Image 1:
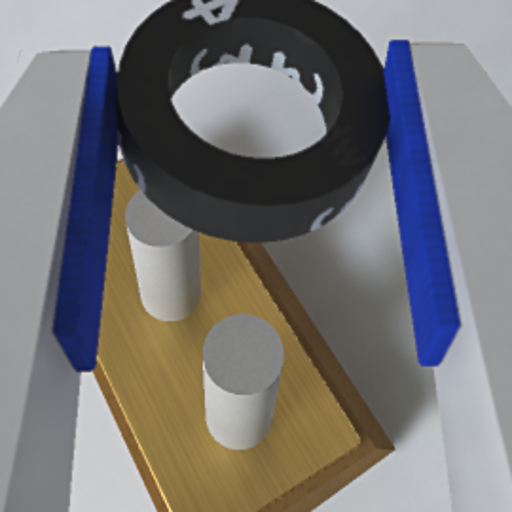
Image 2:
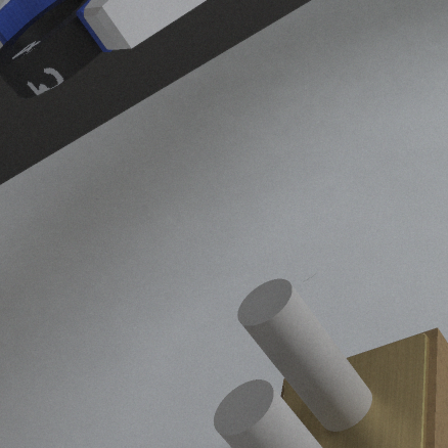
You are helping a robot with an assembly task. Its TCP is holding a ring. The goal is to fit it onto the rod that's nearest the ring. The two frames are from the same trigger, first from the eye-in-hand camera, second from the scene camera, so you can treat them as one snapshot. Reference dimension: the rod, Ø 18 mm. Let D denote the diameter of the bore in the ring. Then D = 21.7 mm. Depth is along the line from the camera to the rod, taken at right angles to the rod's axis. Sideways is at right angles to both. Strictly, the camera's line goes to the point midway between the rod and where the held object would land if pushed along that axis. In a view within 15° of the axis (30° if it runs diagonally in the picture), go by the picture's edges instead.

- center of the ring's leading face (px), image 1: (246, 126)
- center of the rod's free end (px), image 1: (243, 353)
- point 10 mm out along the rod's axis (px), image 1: (244, 337)
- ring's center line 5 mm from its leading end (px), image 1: (251, 105)
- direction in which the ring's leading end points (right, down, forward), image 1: [-0.11, 0.60, 0.79]
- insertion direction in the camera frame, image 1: [-0.02, 0.61, 0.79]
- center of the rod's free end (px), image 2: (264, 301)
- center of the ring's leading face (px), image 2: (76, 53)
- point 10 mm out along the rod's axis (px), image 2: (246, 277)
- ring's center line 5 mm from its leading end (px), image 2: (62, 37)
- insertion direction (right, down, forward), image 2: [0.45, 0.70, 0.56]
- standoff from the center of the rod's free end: 89.0 mm
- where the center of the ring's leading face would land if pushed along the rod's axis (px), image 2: (268, 302)
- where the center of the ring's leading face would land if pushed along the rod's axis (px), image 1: (235, 352)

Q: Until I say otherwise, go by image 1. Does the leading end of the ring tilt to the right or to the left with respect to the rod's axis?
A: left

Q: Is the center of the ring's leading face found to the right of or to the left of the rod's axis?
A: left

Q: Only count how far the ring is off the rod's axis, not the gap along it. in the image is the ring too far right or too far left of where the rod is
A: too far left

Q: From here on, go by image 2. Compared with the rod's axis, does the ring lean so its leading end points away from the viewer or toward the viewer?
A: toward

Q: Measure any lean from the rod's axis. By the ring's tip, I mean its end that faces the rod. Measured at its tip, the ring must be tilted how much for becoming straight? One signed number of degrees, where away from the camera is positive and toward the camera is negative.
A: +5°

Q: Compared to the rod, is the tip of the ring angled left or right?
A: Right.

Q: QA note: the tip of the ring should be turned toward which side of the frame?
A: Left
